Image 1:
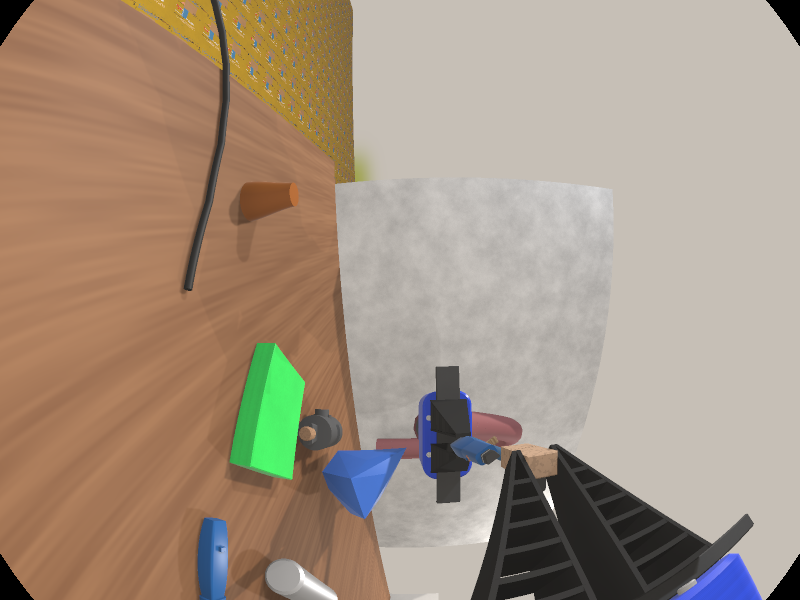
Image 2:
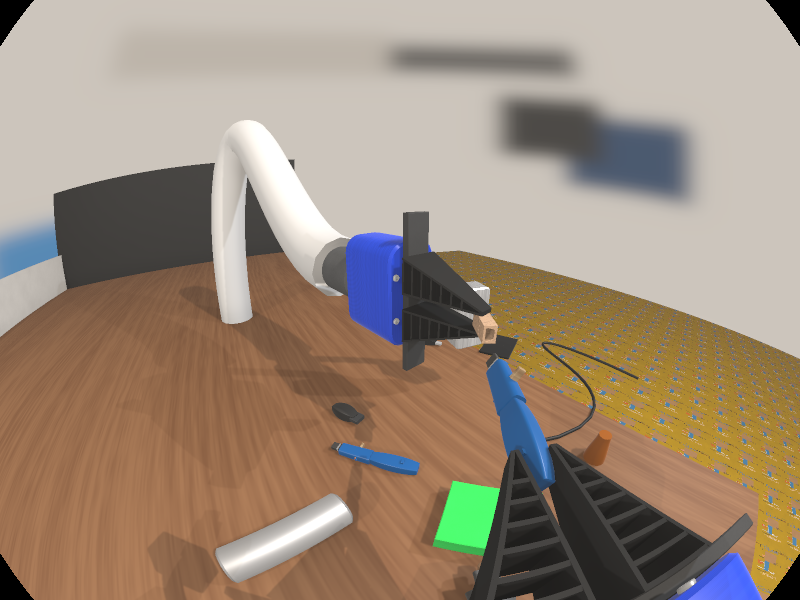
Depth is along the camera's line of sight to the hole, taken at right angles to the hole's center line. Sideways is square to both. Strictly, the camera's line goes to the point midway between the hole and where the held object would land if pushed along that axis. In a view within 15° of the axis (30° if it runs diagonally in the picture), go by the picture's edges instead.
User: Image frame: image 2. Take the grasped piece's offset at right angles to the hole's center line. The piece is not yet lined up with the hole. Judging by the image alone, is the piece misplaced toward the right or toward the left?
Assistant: Toward the left
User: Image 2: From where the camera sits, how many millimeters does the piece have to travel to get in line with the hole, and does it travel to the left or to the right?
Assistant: 4.9 mm, to the right
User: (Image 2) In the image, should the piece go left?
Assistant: No
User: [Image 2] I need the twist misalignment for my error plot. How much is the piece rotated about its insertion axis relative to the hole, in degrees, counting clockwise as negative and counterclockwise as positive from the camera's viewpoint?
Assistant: -31°
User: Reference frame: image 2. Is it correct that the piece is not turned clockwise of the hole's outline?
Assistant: No
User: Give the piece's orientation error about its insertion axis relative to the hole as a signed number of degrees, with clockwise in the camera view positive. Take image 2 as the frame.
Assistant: 31°
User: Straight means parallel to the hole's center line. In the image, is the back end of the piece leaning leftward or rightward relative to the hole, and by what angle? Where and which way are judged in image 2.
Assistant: Leftward, 3°
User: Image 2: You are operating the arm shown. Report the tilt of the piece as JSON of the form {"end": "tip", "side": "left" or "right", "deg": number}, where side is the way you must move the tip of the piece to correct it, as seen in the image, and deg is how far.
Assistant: {"end": "tip", "side": "left", "deg": 3}
